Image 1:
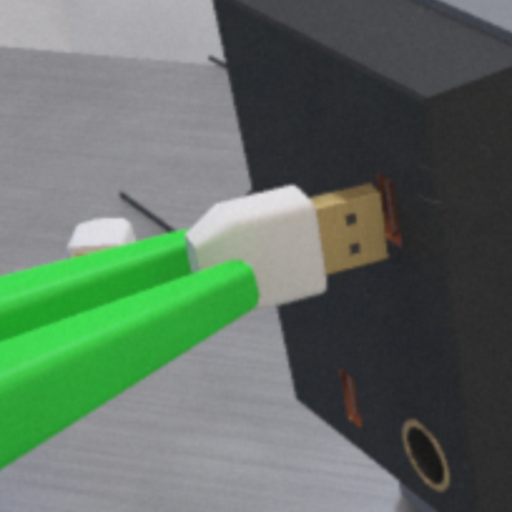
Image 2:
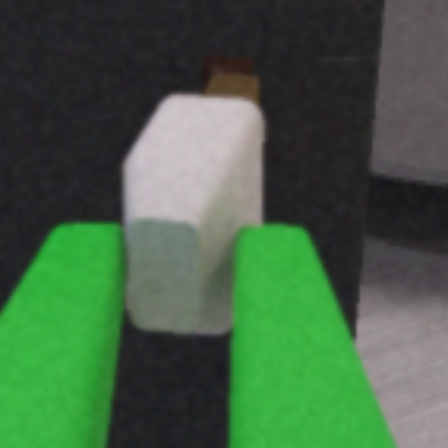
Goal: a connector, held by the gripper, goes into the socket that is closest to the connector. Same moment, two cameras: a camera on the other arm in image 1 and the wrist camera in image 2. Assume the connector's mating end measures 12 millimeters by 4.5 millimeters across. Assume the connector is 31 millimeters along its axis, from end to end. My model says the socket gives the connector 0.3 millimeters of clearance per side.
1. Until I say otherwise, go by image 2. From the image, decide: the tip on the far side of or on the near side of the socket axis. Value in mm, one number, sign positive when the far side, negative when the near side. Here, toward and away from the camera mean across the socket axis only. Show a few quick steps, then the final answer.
Image 2: tip at (236, 131), socket at (225, 114)
Image 1: tip at (379, 220), socket at (389, 210)
Let g be the gap along the axis, d the offset away from image 2's camera, and s the offset to the right in image 2
s ≈ 1.1 mm
In image 2 it looks 1.6 mm out along the axis: 0.42 g + 0.91 d - 0.01 s = 1.6
In image 1 it looks 2.1 mm out along the axis: 0.9 g + 0.23 d - 0.38 s = 2.1
Solving: g = 2.7 mm, d = 0.5 mm
=> 0.5
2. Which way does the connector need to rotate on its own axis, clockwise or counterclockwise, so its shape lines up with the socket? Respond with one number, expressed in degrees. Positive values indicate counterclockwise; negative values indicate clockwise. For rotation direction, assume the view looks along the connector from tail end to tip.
-3
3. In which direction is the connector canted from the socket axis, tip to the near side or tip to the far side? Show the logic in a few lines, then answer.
Tip at (236, 131)
30 mm back along its center line: (167, 268)
If it were straight, that would be at (231, 289)
The difference has a component of 15.4 px to the near side
At about 10.68 px/mm, that's 15.4 / 10.68 = 1.4 mm
Its tail end leans asin(1.4 / 30) = 3° that way, so its tip points to the far side
=> far side
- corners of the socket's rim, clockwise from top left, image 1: (375, 171), (392, 181), (402, 248), (385, 237)
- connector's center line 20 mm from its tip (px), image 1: (264, 250)
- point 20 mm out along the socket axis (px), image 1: (285, 253)
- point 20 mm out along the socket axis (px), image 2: (221, 209)
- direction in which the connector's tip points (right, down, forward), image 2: [0.18, -0.33, 0.93]
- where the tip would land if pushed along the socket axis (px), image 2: (236, 119)
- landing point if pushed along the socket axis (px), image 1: (393, 215)
